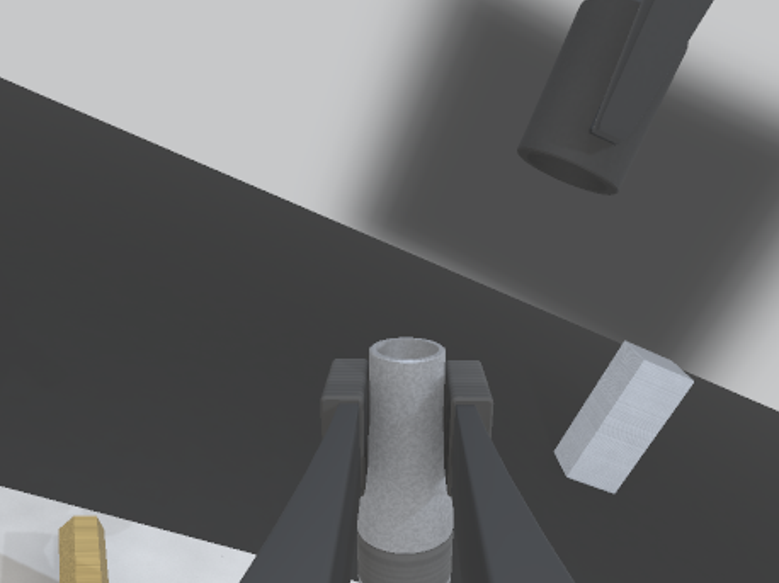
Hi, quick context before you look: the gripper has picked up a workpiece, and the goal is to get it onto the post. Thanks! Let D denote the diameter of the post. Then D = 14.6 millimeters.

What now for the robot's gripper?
Swing the workpiece's back end 21° left and 11° to the near side, pivoting on its leading end. Shift the workpiece 28 mm left and 15 mm to the near side. Then guide it straight on.
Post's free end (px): [407, 348]
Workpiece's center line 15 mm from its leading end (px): [602, 93]
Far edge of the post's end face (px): [412, 337]
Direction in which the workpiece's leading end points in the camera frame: [-0.39, 0.89, 0.23]
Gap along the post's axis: 32 mm
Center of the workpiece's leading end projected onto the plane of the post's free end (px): [549, 333]
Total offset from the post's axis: 32 mm
